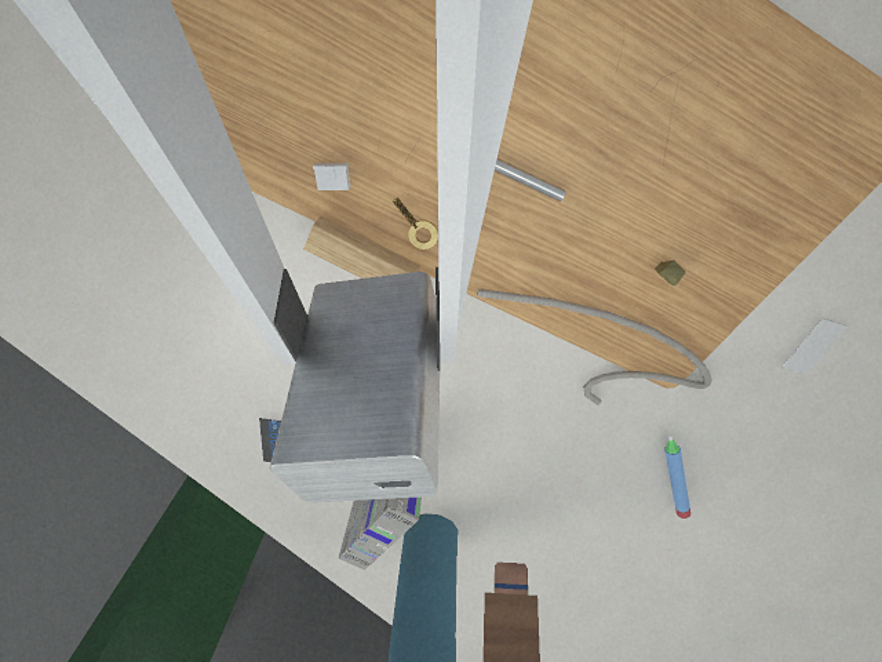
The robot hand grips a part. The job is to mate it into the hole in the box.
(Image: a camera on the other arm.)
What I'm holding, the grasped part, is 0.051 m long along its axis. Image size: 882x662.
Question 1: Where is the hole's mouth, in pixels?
(393, 484)
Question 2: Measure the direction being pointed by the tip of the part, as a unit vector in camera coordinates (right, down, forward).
[0.08, -0.79, 0.60]
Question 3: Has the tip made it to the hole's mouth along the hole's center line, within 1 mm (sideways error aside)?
no
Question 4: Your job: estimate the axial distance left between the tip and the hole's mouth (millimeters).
10.1
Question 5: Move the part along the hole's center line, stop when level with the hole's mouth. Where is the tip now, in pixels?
(508, 522)
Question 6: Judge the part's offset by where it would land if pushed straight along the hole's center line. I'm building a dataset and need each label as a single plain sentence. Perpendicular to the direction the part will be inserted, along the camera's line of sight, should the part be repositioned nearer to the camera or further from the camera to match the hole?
It should be repositioned nearer to the camera.
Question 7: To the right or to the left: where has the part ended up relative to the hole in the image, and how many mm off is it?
To the right, 27.4 mm
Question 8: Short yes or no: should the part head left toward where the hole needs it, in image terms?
Yes
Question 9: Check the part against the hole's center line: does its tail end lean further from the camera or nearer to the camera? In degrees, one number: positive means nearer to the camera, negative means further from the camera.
-2
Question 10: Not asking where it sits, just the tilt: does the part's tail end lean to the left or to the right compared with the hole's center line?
left
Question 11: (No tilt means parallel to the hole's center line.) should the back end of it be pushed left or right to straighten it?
right
